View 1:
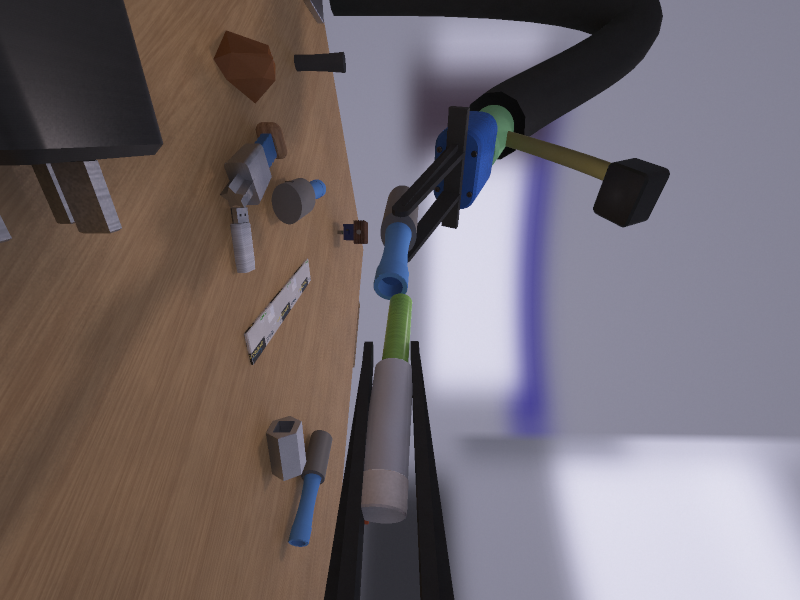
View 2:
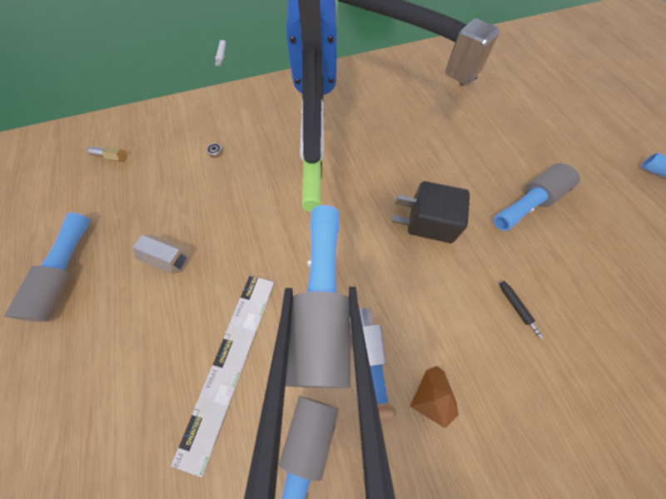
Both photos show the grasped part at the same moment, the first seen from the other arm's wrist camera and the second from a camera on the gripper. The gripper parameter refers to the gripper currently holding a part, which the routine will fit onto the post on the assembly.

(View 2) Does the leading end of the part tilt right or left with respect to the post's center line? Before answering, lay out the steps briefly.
Leading end at (325, 213)
50 mm back along its center line: (321, 289)
If it were straight, that would be at (326, 289)
The difference has a component of 4.5 px left
At about 1.83 px/mm, that's 4.5 / 1.83 = 2.5 mm
Its back end leans asin(2.5 / 50) = 3° that way, so its leading end points right
Answer: right
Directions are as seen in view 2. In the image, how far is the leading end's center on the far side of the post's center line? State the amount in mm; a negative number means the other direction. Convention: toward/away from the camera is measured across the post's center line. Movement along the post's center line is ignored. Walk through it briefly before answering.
View 2: leading end at (325, 213), post at (311, 206)
View 1: leading end at (390, 287), post at (401, 302)
Let g be the gap along the axis, d the offset away from view 2's camera, and s the offset to the right in view 2
s ≈ 8.5 mm
In view 2 it looks 4.4 mm out along the axis: 0.8 g + 0.6 d - 0.02 s = 4.4
In view 1 it looks -6.1 mm across the axis (right is positive): -0.99 d - 0.13 s = -6.1
Solving: g = 1.9 mm, d = 5.0 mm
Answer: 5.0
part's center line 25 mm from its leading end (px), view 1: (394, 260)
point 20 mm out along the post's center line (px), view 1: (403, 278)
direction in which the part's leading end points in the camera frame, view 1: [-0.07, 0.63, -0.77]
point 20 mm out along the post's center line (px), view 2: (311, 234)
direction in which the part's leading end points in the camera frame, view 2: [0.02, -0.88, 0.47]
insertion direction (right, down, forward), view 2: [-0.03, -0.88, 0.47]
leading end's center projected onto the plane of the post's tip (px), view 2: (325, 211)
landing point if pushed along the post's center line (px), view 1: (390, 289)
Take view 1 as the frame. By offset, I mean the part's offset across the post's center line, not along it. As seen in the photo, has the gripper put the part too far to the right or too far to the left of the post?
It has put it too far to the left.
